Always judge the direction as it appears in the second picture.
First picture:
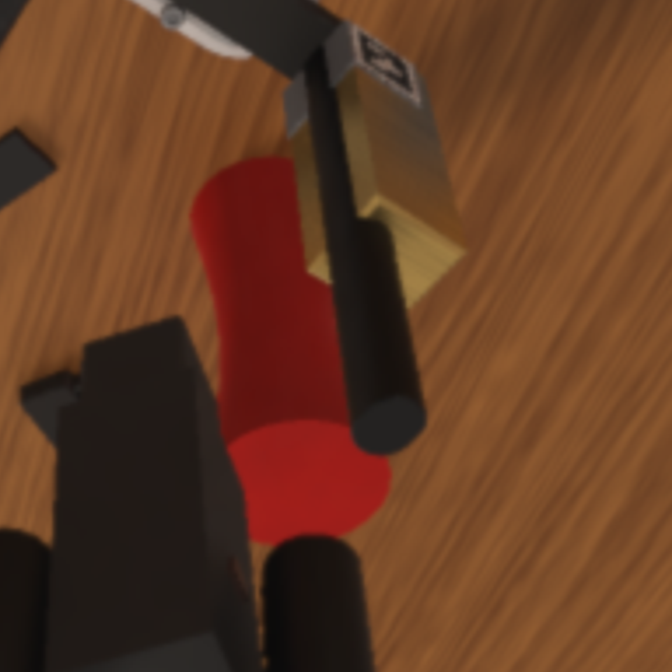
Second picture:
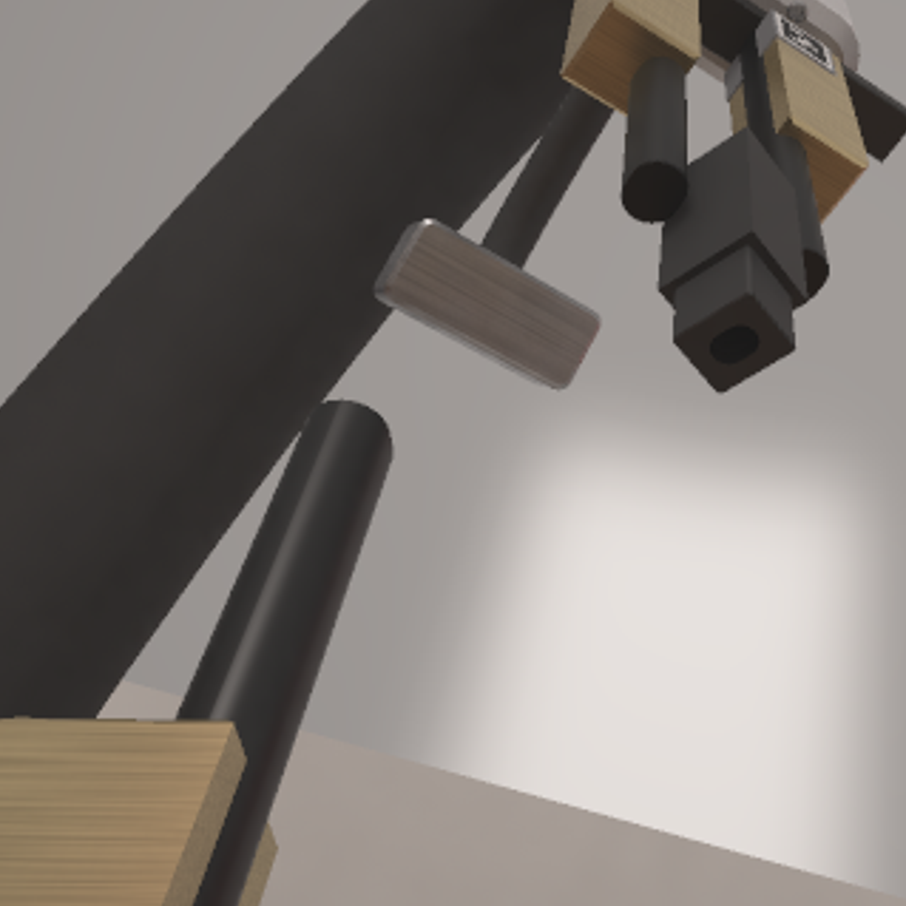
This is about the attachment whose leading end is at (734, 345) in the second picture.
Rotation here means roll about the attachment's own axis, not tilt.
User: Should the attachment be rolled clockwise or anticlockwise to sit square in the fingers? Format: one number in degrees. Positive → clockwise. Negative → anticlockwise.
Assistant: -20
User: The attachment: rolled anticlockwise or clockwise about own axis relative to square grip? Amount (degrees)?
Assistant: Clockwise, 20°
